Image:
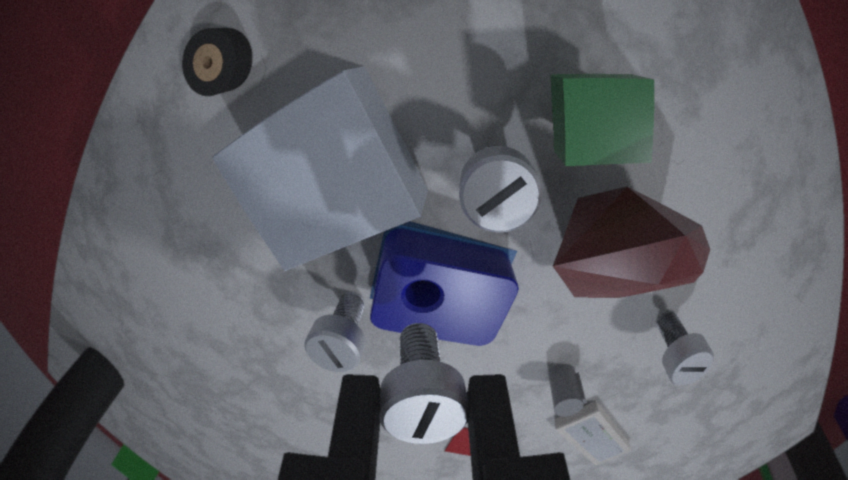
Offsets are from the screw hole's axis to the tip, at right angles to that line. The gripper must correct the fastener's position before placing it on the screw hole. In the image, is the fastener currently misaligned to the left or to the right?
To the left

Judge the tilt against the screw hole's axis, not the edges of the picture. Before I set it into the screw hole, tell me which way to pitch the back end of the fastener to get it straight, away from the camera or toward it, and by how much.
Away from the camera by 6°

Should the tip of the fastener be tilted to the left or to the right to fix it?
The tip should be tilted to the right.

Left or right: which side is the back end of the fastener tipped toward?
Right
